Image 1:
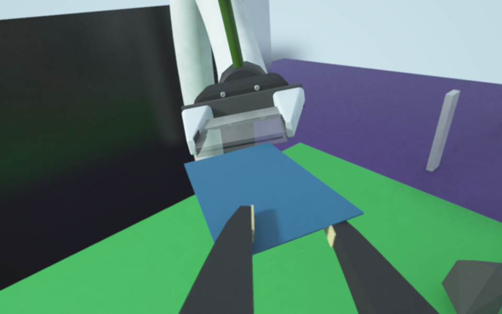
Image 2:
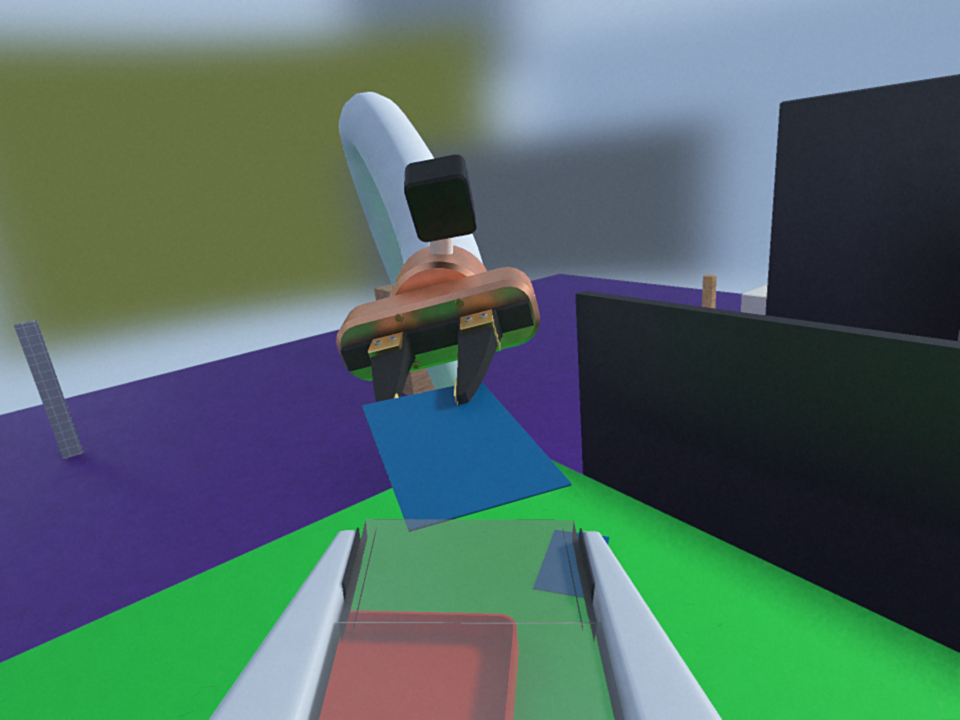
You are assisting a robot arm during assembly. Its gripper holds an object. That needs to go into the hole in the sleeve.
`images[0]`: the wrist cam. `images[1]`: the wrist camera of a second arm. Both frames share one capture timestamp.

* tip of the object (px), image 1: [228, 153]
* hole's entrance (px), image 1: [240, 145]
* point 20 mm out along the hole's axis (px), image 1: [239, 156]
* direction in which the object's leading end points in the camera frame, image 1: [-0.35, -0.34, 0.87]
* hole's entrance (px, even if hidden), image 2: [469, 528]
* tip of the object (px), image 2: [494, 507]
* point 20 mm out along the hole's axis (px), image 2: [470, 485]
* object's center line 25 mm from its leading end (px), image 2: [467, 464]
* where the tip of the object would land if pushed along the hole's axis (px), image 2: [495, 528]
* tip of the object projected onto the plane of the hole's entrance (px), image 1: [229, 147]
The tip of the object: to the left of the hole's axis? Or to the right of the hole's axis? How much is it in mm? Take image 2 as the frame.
7 mm right
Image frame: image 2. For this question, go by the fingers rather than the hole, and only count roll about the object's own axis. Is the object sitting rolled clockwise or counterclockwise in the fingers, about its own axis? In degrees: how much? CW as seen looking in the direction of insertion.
12.5 deg counterclockwise
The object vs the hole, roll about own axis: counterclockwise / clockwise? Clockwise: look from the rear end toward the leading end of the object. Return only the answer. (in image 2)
clockwise
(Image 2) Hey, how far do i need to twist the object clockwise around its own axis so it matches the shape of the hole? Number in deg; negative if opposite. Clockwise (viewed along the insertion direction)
-3.6
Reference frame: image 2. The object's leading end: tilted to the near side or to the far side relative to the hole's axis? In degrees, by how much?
2.6 deg to the near side
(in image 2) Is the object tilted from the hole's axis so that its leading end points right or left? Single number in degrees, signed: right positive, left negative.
19.8
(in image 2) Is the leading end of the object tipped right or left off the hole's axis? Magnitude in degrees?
19.8 deg right
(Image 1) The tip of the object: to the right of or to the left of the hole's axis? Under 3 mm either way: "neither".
left
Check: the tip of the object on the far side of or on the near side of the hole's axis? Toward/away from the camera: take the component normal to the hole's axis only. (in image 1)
far side
